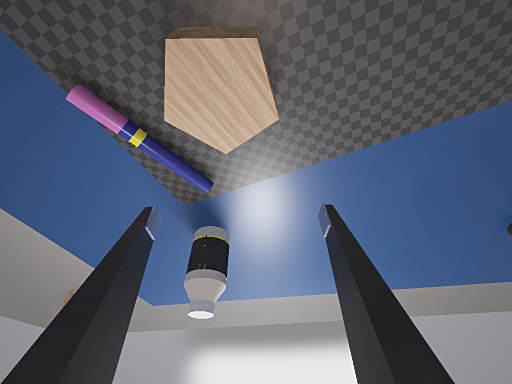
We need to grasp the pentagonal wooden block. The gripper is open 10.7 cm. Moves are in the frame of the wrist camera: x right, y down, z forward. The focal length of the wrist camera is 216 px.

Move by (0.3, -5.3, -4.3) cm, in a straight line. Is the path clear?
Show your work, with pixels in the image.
Path of the gripper's tip: (239, 210) to (240, 105)
Height above the table: 9.4 cm to 8.6 cm
Nothing is in the way.
Answer: Yes.
